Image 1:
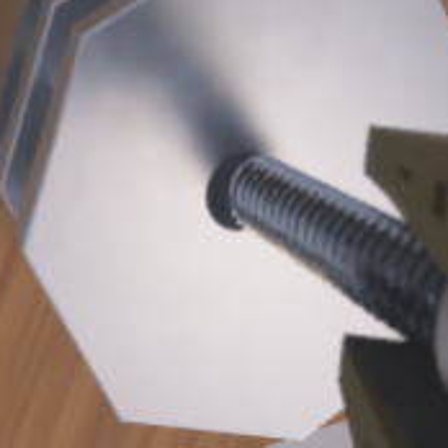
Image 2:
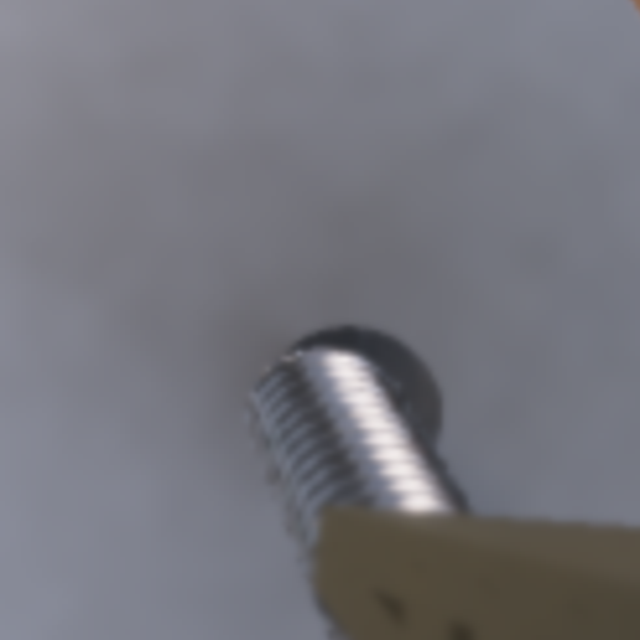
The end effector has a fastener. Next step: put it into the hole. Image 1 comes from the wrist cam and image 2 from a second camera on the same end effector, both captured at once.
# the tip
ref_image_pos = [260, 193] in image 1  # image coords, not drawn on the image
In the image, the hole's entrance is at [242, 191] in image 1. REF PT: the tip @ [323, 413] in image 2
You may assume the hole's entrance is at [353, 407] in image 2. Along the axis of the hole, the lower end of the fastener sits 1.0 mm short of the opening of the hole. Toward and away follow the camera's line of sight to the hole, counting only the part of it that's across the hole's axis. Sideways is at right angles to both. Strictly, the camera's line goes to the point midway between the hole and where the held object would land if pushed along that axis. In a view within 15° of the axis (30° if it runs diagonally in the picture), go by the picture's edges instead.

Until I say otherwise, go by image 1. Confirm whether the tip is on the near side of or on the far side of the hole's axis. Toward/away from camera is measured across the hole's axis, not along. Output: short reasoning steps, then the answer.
Image 1: tip at [260, 193], hole at [242, 191]
Image 2: tip at [323, 413], hole at [353, 407]
Let g be the gap along the axis, d the offset away from image 1's camera, and s the offset downward in image 1
s ≈ -1.6 mm
In image 1 it looks 1.7 mm out along the axis: 0.65 g + 0.76 d + 0.01 s = 1.7
In image 2 it looks -0.7 mm out along the axis: 0.37 g - 0.92 d - 0.11 s = -0.7
Solving: g = 1.0 mm, d = 1.4 mm
=> Far side
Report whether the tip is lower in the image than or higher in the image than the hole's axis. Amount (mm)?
Higher, 1.6 mm
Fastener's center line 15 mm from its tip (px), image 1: [335, 236]
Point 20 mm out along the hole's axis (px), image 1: [341, 291]
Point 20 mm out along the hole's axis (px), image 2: [463, 529]
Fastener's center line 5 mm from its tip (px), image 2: [344, 455]
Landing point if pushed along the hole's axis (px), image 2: [319, 408]
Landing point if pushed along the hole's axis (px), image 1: [256, 188]
